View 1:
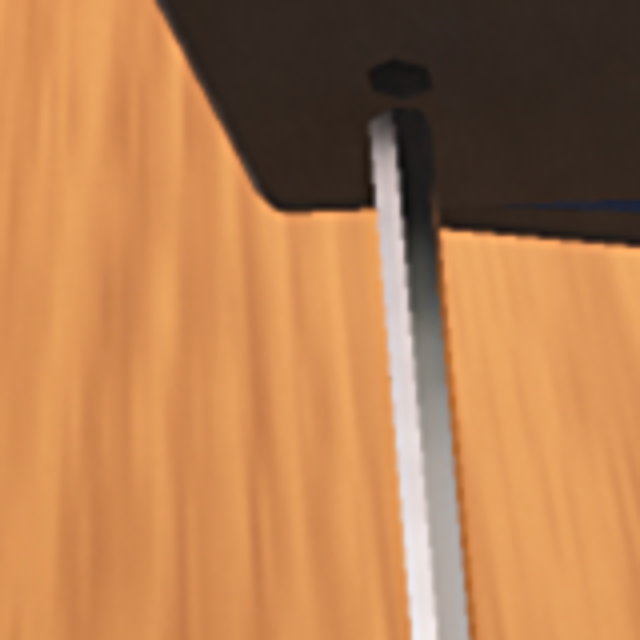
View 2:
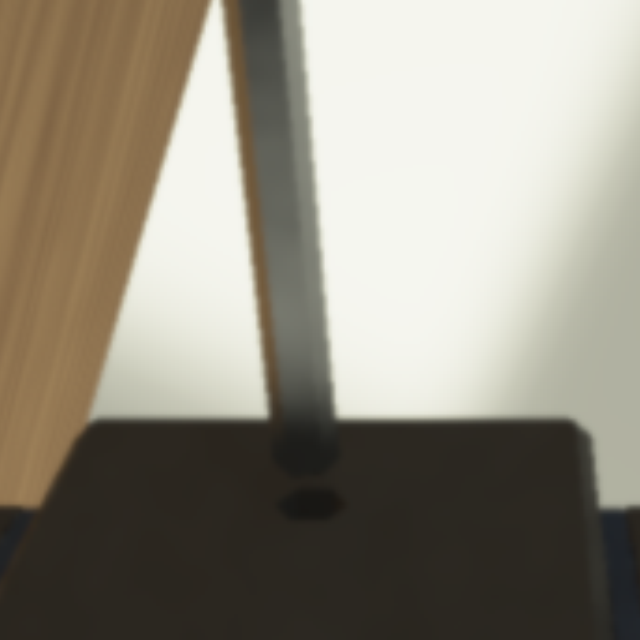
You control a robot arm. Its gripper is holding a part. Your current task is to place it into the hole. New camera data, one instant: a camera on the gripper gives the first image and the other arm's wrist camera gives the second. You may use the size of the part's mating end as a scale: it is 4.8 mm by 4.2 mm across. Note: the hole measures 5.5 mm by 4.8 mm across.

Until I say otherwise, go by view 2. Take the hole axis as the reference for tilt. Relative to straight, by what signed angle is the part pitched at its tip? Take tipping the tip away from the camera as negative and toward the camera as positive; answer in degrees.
-4°
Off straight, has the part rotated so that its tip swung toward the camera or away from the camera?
Away from the camera
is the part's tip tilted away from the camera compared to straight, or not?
yes
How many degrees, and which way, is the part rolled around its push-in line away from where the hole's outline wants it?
6° counterclockwise.
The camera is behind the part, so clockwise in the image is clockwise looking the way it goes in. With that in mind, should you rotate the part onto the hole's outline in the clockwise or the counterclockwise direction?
Rotate it in the clockwise direction.
